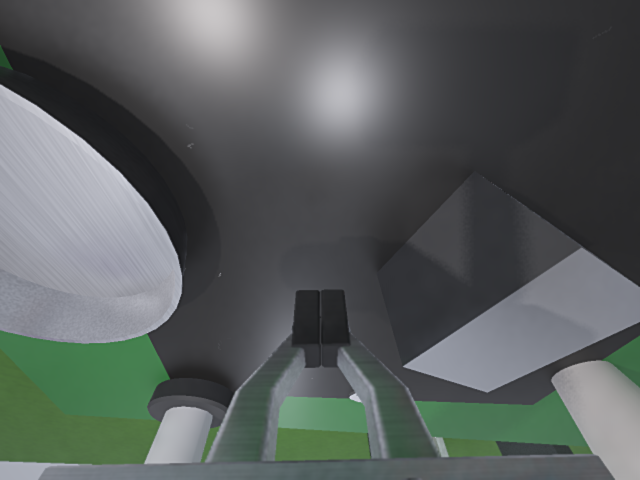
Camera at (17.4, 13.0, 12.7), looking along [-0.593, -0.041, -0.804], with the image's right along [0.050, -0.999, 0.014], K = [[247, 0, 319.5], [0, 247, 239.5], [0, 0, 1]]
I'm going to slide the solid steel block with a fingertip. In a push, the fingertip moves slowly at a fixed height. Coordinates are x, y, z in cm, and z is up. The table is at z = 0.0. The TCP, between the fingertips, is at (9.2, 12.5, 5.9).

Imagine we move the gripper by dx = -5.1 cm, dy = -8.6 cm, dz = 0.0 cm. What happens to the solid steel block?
It slides, and turns counterclockwise by about 50° (seen from above).

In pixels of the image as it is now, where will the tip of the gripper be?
(470, 365)

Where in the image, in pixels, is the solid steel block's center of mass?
(481, 285)

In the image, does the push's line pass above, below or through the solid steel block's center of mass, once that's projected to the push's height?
Below it
